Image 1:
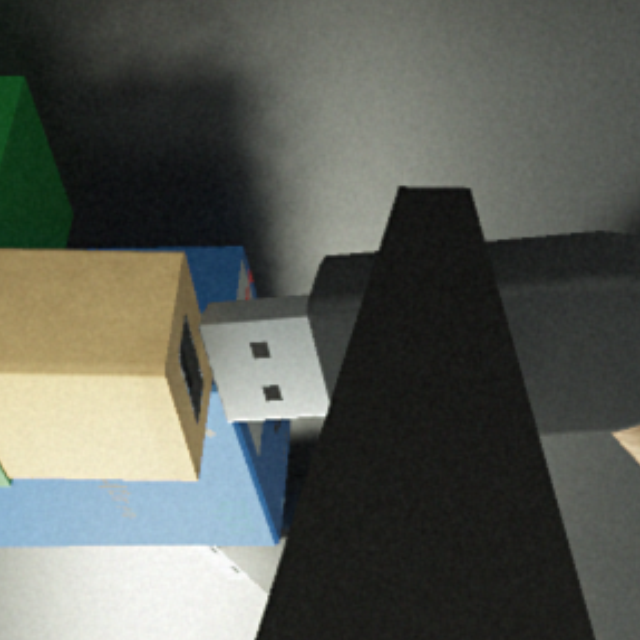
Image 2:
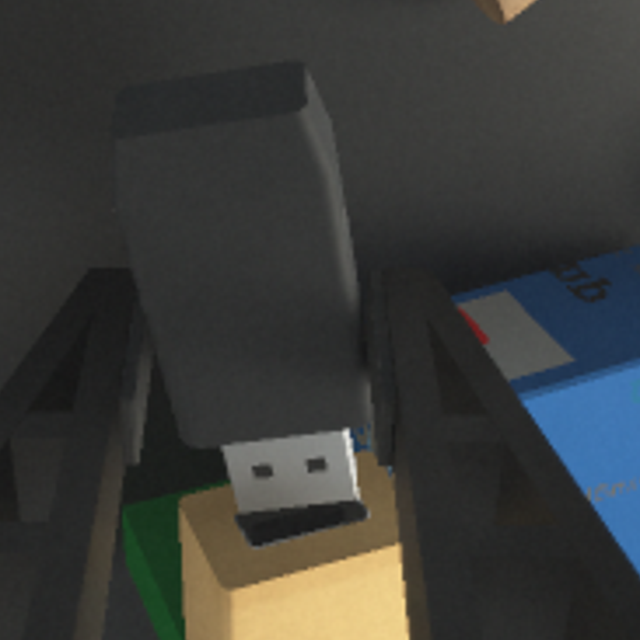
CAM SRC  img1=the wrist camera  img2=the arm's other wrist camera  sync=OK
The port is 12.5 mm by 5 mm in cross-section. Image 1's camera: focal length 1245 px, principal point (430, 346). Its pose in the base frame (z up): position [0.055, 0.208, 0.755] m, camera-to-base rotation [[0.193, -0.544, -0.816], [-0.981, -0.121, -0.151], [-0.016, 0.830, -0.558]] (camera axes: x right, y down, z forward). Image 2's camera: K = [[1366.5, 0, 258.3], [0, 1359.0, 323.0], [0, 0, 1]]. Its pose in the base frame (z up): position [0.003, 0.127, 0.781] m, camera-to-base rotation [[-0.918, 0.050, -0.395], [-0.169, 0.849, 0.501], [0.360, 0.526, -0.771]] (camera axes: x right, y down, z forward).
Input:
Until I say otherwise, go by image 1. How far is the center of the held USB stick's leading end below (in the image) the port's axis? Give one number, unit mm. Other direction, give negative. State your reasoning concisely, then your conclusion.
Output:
Tip at (217, 363), port at (191, 370)
Gap along the axis ≈ 2.5 mm
Pushed straight in, it lands at (192, 362)
Its miss has a component of 8.3 px toward the top of the picture
Scale that way ≈ 9.84 px/mm
Offset = 8.3 / 9.84 = 0.8 mm
=> -0.8

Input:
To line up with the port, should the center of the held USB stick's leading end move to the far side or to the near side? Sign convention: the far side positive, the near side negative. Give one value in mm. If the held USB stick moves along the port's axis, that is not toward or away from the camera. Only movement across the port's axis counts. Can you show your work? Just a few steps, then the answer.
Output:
Image 1: tip at (217, 363), port at (191, 370)
Image 2: tip at (298, 491), port at (301, 516)
Let g be the gap along the axis, d the offset away from image 1's camera, and s the offset downward in image 1
s ≈ -0.8 mm
In image 1 it looks 2.6 mm out along the axis: 0.98 g + 0.19 d = 2.6
In image 2 it looks -0.4 mm across the axis (right is positive): 0.56 d + 0.83 s = -0.4
Solving: g = 2.6 mm, d = 0.5 mm
=> -0.5

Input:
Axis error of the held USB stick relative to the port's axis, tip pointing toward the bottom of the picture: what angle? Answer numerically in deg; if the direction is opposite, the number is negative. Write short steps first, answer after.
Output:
Tip at (217, 363)
30 mm back along its center line: (508, 340)
If it were straight, that would be at (510, 368)
The difference has a component of 27.5 px toward the top of the picture
At about 10.01 px/mm, that's 27.5 / 10.01 = 2.7 mm
Its back end leans asin(2.7 / 30) = 5° that way, so its tip points toward the bottom of the picture
=> 5

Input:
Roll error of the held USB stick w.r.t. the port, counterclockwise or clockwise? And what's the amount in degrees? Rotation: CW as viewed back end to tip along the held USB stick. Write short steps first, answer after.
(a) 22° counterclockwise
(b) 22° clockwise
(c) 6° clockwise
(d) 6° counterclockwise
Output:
Across its tip, its midline runs from (202, 313) to (231, 409)
Matched to the port, that would run from (197, 329) to (235, 393)
So it's rolled about 22° clockwise
=> b

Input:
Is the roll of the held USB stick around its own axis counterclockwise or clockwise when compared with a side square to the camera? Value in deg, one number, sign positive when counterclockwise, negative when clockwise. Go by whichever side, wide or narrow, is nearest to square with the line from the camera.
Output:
34

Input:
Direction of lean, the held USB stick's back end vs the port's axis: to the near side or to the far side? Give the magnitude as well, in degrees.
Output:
near side, 10°

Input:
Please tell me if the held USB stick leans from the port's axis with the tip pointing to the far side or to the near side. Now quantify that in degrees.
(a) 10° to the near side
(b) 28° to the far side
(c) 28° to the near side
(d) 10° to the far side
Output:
d
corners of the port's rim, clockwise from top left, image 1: (185, 314), (203, 382), (197, 423), (178, 357)
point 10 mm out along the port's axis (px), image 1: (289, 372)
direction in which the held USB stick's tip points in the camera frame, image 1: [-0.98, 0.08, 0.17]
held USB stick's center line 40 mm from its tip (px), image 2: (222, 159)
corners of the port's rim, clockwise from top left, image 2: (235, 515), (348, 486), (368, 516), (252, 548)
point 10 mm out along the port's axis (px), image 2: (303, 439)
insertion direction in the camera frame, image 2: [0.00, 0.83, 0.56]
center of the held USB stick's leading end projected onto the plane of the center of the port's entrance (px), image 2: (297, 510)

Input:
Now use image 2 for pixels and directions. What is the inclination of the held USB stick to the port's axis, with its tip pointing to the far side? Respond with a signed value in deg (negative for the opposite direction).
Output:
5

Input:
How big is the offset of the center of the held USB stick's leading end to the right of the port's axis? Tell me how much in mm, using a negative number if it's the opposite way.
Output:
-0.4
